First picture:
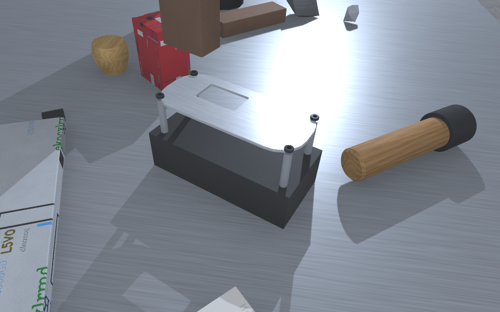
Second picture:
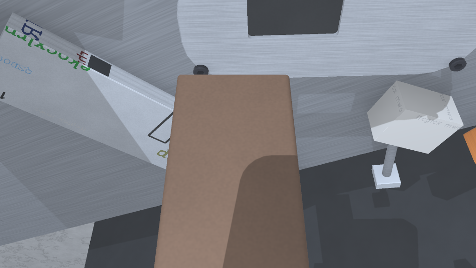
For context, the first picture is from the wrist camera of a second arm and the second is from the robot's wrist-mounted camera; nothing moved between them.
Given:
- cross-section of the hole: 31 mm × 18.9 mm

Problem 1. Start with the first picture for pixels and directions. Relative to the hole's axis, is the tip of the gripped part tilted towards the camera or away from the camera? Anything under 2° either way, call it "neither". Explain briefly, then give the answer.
If it were straight, the gripped part would be seen about 65° from end-on
It's seen about 65° from end-on
Its back end leans 65 - 65 = 0°
So: neither
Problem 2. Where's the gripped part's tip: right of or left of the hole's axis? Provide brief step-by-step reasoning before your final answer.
Tip at (191, 44), hole at (222, 96)
Gap along the axis ≈ 32.6 mm
Pushed straight in, it lands at (194, 90)
Its miss has a component of 27.6 px left
Scale that way ≈ 1.5 px/mm
Offset = 27.6 / 1.5 = 18.4 mm
So: left
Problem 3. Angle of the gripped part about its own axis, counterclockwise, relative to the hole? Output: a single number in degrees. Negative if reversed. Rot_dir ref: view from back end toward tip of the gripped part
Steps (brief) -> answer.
Across its tip, its midline runs from (172, 37) to (211, 51)
Matched to the hole, that would run from (172, 38) to (212, 51)
So it's rolled about 2° clockwise
So: -2
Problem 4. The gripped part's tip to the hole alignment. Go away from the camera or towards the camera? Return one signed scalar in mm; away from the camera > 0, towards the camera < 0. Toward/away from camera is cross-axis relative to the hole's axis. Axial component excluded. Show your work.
The first picture: tip at (191, 44), hole at (222, 96)
The second picture: tip at (233, 98), hole at (294, 15)
Let g be the gap along the axis, d the offset away from the first picture's camera, and s the offset to the right in the first picture
s ≈ -18.4 mm
In the first picture it looks 31.7 mm out along the axis: 0.84 g + 0.55 d + 0.02 s = 31.7
In the second picture it looks 19.9 mm out along the axis: 0.6 g - 0.71 d - 0.36 s = 19.9
Solving: g = 32.5 mm, d = 8.7 mm
So: -8.7
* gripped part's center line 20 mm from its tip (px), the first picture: (189, 12)
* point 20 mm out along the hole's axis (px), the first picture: (222, 69)
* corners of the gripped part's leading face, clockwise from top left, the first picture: (162, 42), (182, 33), (220, 46), (201, 57)
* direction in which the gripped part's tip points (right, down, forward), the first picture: [-0.05, 0.74, 0.67]
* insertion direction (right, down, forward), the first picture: [-0.05, 0.74, 0.67]
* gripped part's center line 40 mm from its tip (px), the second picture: (232, 225)
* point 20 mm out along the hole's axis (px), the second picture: (300, 56)
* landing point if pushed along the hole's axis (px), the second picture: (234, 26)
